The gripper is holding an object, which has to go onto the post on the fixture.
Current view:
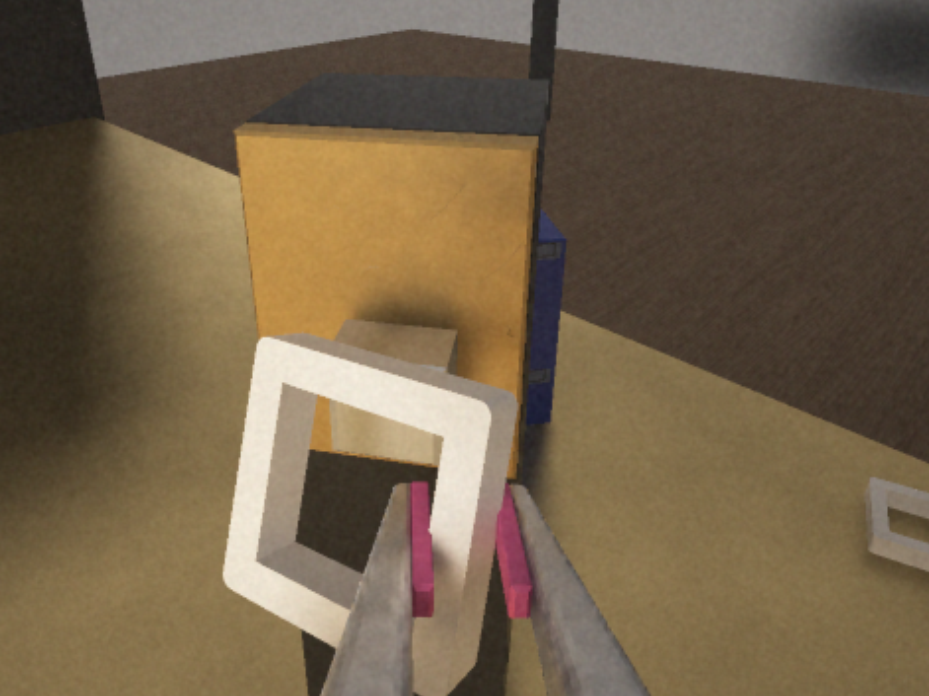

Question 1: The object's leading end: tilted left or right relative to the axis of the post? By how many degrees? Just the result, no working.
26° right
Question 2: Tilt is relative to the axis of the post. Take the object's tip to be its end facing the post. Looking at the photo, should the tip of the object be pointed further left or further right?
It should be pointed further left.
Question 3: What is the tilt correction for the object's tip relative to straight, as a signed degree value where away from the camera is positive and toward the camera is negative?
-18°
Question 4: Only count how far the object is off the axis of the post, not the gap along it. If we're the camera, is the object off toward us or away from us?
toward us
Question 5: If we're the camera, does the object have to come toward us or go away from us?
away from us
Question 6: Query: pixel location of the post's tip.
x=384, y=418
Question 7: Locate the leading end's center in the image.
x=378, y=487
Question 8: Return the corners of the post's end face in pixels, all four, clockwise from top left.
x=333, y=370, x=433, y=382, x=433, y=463, x=339, y=450
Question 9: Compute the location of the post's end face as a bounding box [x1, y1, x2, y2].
[333, 370, 433, 463]
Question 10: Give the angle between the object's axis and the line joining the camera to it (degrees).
36
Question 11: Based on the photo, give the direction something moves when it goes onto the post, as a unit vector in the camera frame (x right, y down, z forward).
[0.21, -0.40, 0.89]
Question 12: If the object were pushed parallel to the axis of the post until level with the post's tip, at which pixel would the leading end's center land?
x=418, y=371
